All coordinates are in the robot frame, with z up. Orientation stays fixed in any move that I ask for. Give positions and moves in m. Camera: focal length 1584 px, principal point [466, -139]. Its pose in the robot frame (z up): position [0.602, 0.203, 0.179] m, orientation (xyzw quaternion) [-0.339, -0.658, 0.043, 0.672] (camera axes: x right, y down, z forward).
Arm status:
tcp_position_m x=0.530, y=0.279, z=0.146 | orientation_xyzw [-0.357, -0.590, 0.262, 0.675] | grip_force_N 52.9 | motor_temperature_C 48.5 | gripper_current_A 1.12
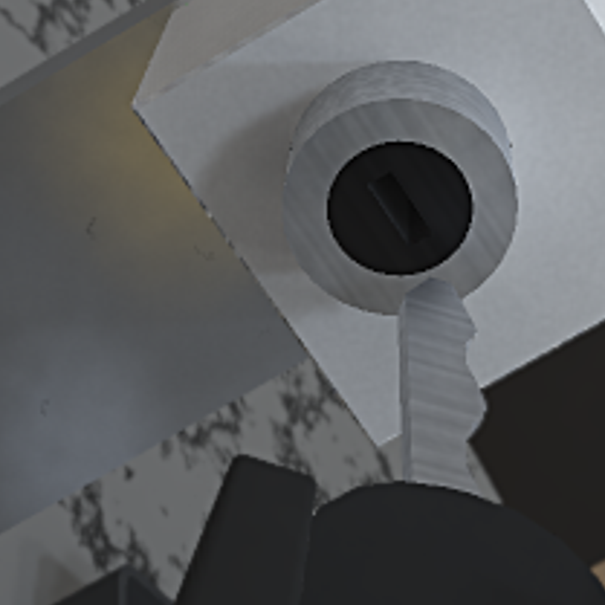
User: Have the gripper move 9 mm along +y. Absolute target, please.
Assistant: x=0.530, y=0.288, z=0.146
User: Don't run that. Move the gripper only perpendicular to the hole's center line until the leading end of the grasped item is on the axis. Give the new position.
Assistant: x=0.529, y=0.273, z=0.146
